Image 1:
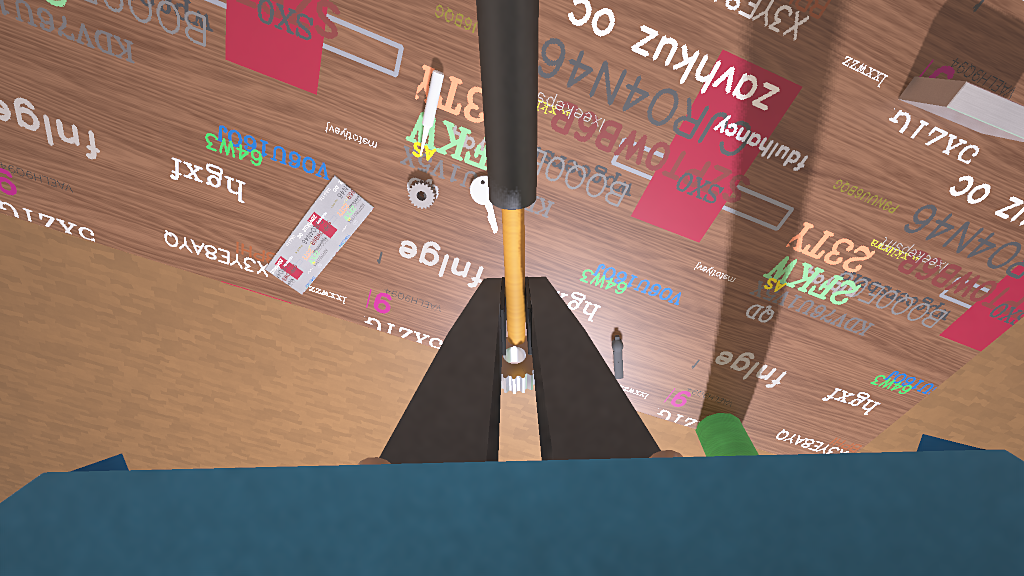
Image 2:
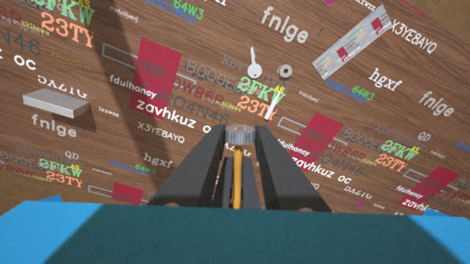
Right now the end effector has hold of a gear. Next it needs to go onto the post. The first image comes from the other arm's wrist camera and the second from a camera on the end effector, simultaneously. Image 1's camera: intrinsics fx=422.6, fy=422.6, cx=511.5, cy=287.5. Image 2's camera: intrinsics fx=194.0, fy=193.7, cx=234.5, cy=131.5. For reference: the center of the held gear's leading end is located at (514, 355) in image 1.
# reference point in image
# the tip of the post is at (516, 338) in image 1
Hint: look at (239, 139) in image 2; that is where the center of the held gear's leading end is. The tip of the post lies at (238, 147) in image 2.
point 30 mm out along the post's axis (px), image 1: (517, 386)
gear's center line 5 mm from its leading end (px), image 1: (514, 363)
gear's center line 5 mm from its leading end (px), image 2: (239, 133)
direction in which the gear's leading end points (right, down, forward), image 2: [-0.03, 0.94, 0.33]
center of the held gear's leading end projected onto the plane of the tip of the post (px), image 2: (239, 148)
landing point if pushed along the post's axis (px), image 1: (514, 341)
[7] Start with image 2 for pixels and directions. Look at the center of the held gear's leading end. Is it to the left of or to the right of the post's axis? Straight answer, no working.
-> right
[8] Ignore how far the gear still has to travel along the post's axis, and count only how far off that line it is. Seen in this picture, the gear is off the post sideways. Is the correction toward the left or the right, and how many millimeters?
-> Toward the left, 1 mm
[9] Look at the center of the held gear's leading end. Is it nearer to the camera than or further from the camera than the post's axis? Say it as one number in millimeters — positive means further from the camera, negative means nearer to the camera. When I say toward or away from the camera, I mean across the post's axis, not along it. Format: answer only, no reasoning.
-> -2
